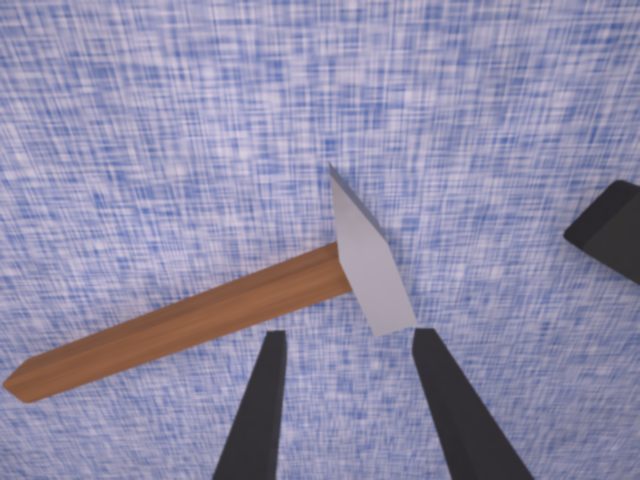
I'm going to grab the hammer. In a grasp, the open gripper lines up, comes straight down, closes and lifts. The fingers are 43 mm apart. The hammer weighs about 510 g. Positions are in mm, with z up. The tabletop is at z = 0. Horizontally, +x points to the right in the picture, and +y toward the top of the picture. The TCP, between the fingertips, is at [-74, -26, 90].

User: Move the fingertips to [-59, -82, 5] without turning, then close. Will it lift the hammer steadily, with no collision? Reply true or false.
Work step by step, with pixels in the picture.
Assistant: Open fingertips: [323, 308] and [389, 307]
Their height above the table: 5 mm
Way in: a finger hits the hammer at [397, 324].
Answer: false
